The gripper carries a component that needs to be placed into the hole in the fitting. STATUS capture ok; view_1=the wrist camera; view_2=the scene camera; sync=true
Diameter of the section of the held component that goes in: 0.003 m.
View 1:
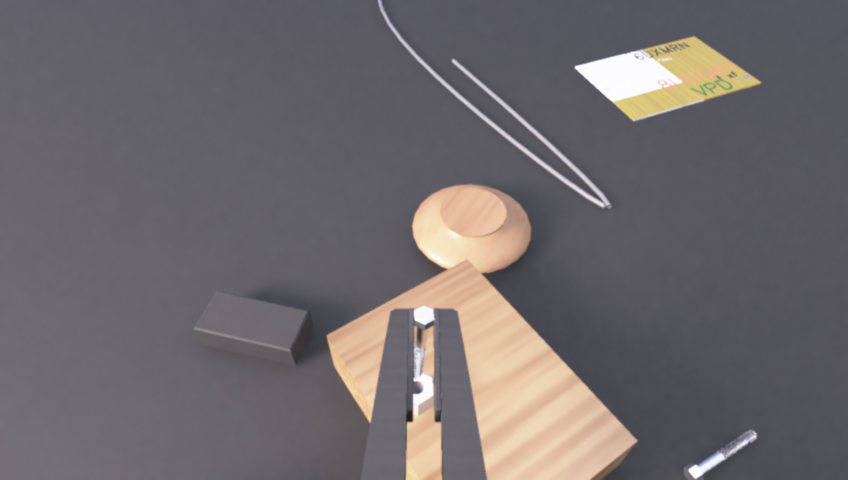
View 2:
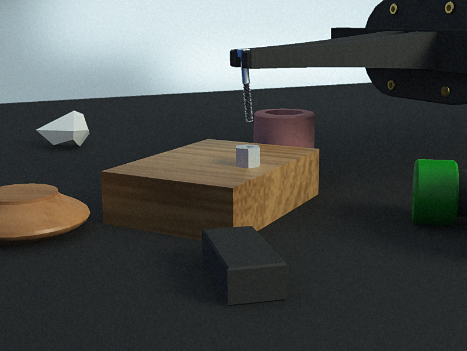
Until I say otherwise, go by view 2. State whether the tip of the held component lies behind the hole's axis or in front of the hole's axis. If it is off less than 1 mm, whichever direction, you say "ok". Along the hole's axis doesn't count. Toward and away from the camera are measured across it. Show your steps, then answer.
View 2: leading end at (249, 121), hole at (247, 146)
View 1: leading end at (416, 374), hole at (416, 387)
Let g be the gap along the axis, d the offset away from view 2's camera, and s the offset to the right in view 2
s ≈ 0.8 mm
In view 2 it looks 9.7 mm out along the axis: 0.98 g + 0.18 d = 9.7
In view 1 it looks 0.0 mm across the axis (right is positive): 0.86 d - 0.51 s = 0.0
Solving: g = 9.8 mm, d = 0.5 mm
So: ok
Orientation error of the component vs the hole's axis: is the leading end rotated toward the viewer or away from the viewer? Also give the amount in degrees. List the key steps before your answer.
If it were straight, the component would be seen about 82° from end-on
It's seen about 84° from end-on
Its back end leans 84 - 82 = 2° away from the viewer, so its leading end points toward the viewer
So: 2 deg toward
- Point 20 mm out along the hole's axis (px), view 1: (415, 352)
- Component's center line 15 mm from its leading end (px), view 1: (420, 343)
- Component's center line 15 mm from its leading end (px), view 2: (246, 81)
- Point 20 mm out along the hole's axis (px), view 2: (247, 94)
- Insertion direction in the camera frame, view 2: [0.01, 0.97, 0.22]
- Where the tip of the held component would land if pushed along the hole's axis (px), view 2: (249, 146)
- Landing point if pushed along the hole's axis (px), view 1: (416, 390)
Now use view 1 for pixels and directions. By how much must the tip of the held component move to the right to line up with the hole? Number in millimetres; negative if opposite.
0.0
